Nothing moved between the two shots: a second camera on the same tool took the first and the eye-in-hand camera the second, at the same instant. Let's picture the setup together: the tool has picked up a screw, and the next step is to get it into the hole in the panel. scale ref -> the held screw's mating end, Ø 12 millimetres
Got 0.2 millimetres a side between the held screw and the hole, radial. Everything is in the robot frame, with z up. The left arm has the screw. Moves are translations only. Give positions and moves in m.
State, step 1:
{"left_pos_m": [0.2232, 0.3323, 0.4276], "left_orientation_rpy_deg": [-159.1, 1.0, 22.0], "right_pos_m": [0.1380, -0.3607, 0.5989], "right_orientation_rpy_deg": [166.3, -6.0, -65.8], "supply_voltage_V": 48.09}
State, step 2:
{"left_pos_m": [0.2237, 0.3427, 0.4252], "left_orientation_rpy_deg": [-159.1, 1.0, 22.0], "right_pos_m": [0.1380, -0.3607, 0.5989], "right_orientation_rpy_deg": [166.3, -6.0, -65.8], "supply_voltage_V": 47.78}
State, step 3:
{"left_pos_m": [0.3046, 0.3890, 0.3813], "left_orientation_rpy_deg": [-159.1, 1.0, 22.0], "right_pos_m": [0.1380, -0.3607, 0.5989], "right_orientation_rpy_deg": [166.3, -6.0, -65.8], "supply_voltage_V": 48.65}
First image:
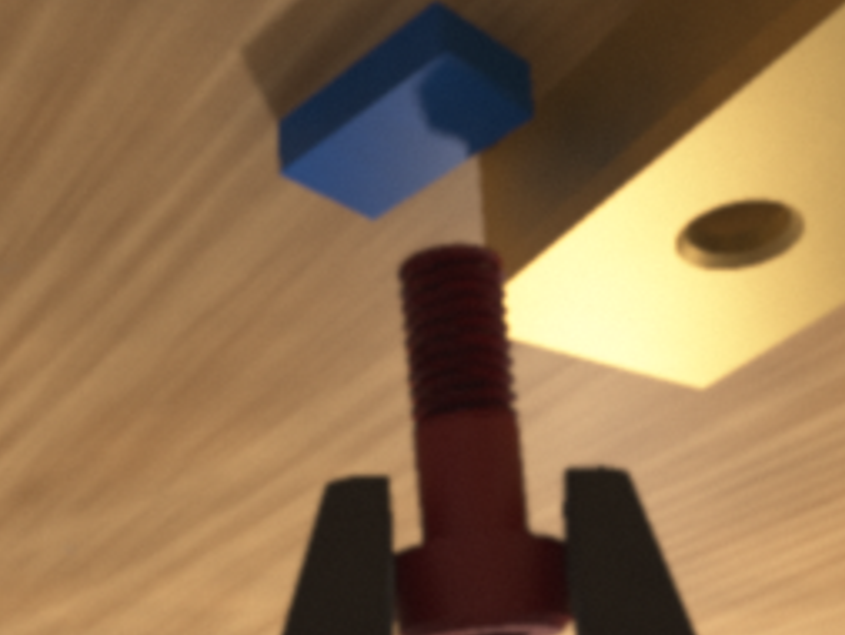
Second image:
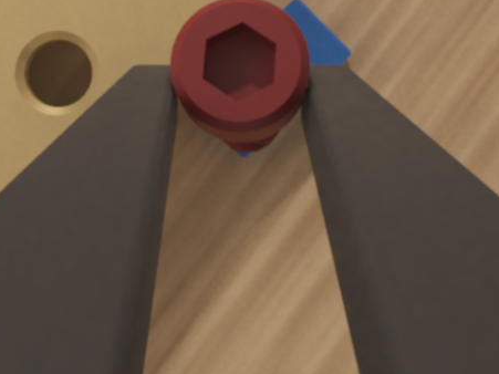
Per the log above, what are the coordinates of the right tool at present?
[0.1380, -0.3607, 0.5989]
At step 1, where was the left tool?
[0.2232, 0.3323, 0.4276]
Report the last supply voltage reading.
48.65 V
